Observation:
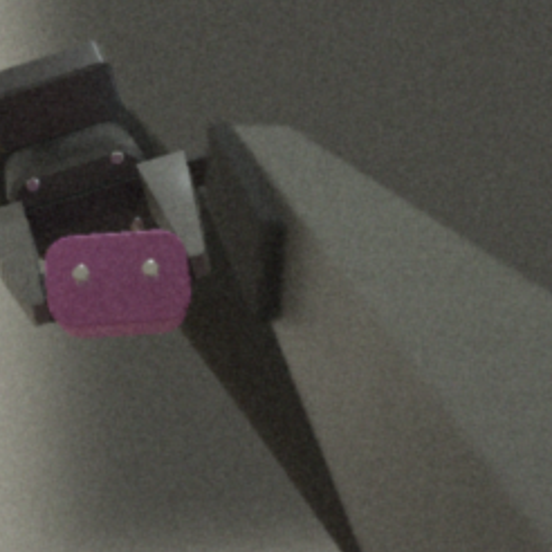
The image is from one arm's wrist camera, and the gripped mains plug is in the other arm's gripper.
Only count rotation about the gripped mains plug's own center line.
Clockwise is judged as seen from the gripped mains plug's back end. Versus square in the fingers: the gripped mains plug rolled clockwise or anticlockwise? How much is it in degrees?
13° anticlockwise
